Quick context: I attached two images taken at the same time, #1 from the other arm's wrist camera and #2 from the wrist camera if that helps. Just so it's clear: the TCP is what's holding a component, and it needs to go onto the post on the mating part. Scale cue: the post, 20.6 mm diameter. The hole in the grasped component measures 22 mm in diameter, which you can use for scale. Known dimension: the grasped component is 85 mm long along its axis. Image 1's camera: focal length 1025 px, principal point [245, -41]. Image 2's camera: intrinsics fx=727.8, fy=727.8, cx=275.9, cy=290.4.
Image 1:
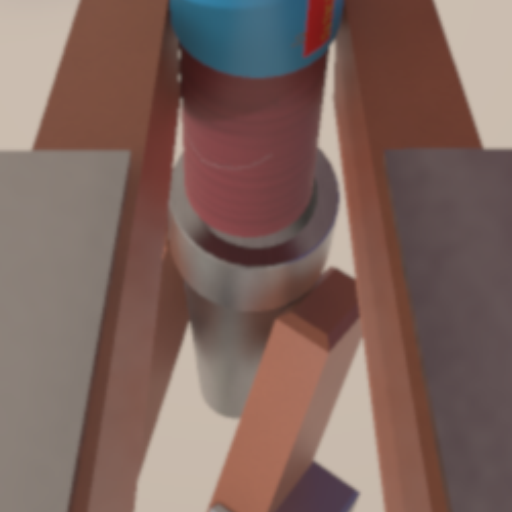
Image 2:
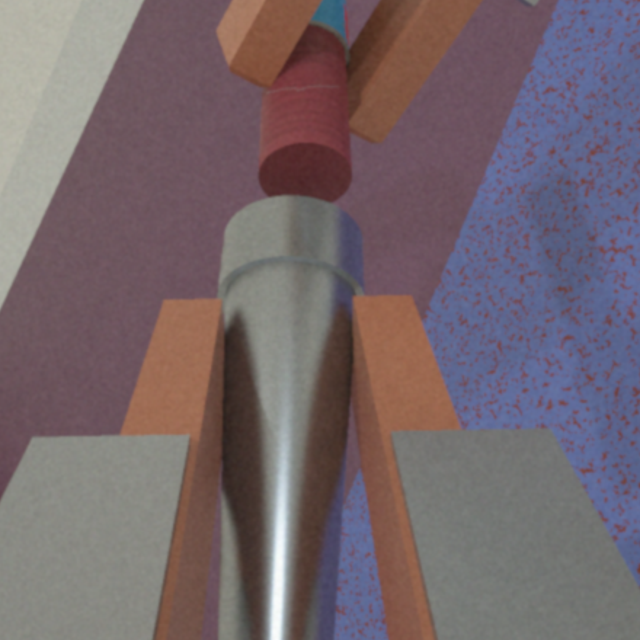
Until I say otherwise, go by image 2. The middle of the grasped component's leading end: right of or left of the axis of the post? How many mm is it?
Left, 2.5 mm
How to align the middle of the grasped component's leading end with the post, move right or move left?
Right
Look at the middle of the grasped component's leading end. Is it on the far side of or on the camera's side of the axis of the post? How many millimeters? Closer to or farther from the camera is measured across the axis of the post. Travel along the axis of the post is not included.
Far side, 6.0 mm
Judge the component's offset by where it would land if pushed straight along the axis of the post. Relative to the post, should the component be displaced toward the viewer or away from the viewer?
Toward the viewer
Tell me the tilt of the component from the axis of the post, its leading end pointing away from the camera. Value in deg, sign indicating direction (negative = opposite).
0
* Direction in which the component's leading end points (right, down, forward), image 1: [0.05, -0.69, -0.72]
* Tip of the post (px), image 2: [305, 177]
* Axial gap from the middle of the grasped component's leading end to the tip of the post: 13.3 mm
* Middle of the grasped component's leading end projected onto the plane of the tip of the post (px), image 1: [256, 145]
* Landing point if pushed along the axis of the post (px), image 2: [293, 196]
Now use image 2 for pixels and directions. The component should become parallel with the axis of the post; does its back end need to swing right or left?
Right
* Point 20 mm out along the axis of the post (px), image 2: [305, 249]
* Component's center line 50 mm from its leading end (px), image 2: [283, 463]
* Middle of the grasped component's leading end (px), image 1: [254, 189]
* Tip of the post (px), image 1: [248, 179]
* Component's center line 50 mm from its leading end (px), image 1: [241, 316]
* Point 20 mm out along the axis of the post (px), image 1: [246, 242]
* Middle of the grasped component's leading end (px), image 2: [293, 242]
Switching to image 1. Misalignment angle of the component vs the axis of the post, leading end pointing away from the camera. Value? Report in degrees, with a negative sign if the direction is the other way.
0
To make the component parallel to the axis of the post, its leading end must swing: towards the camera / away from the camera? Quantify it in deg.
0°
